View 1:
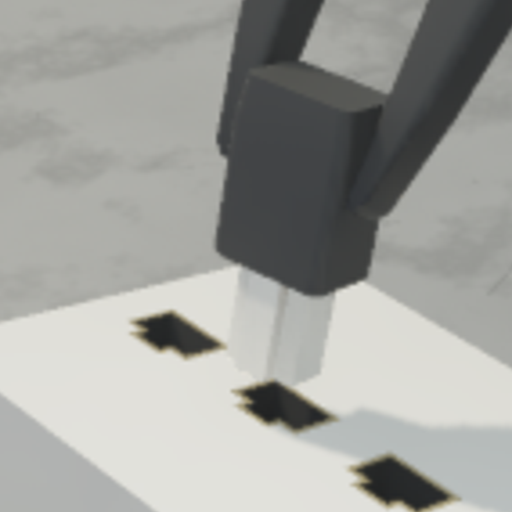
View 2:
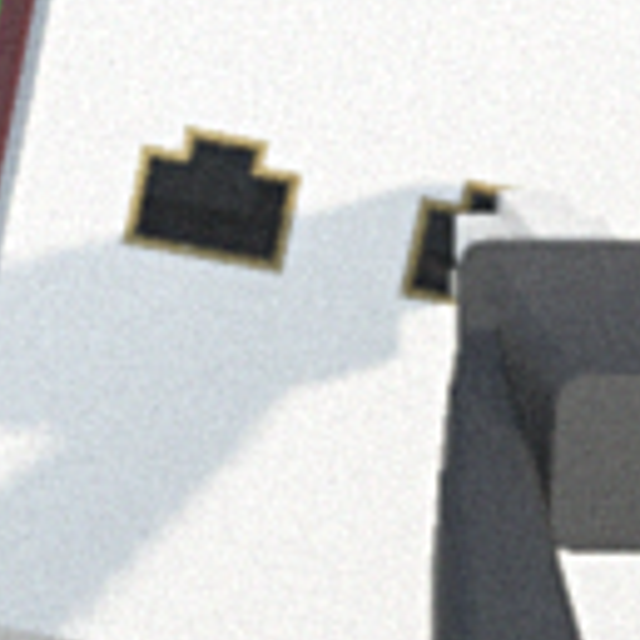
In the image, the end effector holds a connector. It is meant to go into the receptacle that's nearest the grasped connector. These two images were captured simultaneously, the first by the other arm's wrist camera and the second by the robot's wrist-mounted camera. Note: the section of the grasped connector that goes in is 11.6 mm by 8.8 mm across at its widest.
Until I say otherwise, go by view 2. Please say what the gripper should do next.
Tilt the connector's rear end 3 degrees toward the top of the picture, pivoting on its leading end. Roll it 11 degrees clockwise, as seen from its rear end. Move the connector 1.4 mm to the left and 2.5 mm toward the bottom of the picture. Then slide it straight in.
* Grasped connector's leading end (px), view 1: [272, 366]
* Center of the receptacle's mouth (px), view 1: [285, 405]
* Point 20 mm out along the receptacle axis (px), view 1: [305, 276]
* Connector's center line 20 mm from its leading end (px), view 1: [296, 231]
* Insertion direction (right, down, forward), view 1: [-0.16, 0.84, 0.53]
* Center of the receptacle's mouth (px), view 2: [489, 261]
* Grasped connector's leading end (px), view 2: [527, 254]
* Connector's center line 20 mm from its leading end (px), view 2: [596, 346]
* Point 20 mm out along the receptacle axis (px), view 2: [552, 339]
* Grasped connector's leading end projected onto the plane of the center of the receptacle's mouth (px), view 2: [507, 232]
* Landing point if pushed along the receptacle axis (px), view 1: [266, 406]
